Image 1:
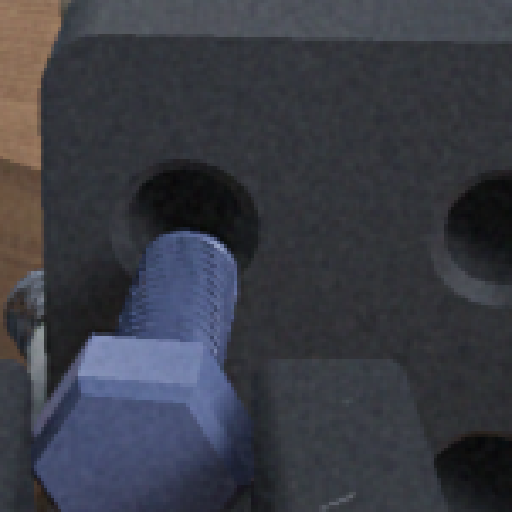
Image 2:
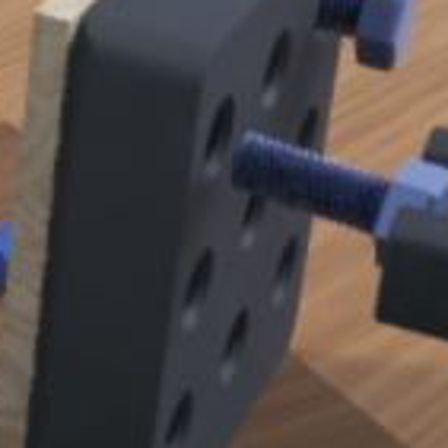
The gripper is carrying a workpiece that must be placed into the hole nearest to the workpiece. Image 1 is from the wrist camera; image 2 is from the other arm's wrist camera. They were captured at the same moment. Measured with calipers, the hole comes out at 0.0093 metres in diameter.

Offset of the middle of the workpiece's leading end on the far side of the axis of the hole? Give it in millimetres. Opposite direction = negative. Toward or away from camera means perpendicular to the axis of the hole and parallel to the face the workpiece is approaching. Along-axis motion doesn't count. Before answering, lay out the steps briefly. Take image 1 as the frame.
Image 1: tip at [188, 275], hole at [184, 229]
Image 2: tip at [241, 159], hole at [219, 138]
Let g be the gap along the axis, d the offset away from image 1's camera, and s the offset to the right in image 1
s ≈ 0.6 mm
In image 1 it looks 3.5 mm out along the axis: 0.44 g + 0.9 d - 0.01 s = 3.5
In image 2 it looks 3.4 mm out along the axis: 0.97 g + 0.1 d + 0.21 s = 3.4
Solving: g = 3.1 mm, d = 2.4 mm
Final answer: 2.4
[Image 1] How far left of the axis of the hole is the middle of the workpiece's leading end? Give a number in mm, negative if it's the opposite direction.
-0.6
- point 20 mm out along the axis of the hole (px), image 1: [171, 361]
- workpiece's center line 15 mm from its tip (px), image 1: [161, 377]
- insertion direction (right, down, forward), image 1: [0.07, -0.32, 0.94]
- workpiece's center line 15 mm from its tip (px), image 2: [349, 196]
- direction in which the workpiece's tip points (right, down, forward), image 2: [-0.83, -0.25, 0.50]
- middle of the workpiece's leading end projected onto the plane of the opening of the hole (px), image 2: [218, 152]
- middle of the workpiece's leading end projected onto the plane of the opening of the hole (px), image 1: [190, 256]
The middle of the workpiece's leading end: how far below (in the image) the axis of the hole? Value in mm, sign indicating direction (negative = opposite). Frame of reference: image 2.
1.8
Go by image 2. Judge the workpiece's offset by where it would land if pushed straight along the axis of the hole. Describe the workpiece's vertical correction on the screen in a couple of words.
Move it up
